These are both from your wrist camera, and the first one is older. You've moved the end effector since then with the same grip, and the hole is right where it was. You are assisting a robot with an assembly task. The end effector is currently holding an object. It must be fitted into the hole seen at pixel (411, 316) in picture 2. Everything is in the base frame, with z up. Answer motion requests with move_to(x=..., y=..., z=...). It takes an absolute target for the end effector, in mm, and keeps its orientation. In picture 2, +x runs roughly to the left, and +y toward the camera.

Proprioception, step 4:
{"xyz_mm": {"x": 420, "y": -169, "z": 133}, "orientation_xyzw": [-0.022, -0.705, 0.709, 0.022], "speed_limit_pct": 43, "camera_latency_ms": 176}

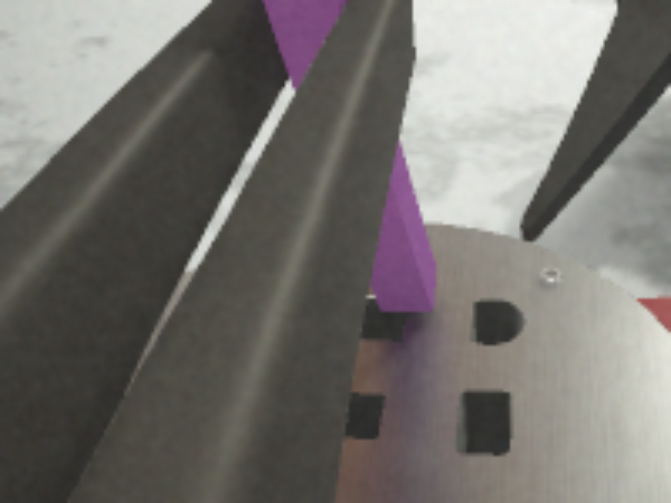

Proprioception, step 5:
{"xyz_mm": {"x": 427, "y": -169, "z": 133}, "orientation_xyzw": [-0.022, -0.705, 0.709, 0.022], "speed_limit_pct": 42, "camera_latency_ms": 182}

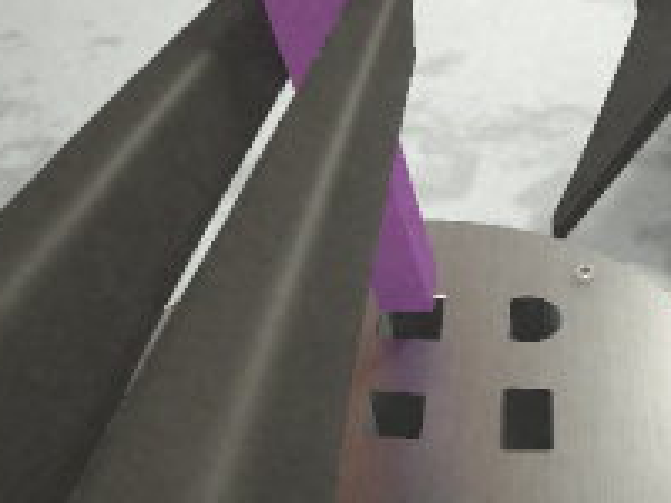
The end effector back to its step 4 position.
move_to(x=420, y=-169, z=133)

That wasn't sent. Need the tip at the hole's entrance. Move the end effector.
move_to(x=427, y=-165, z=130)
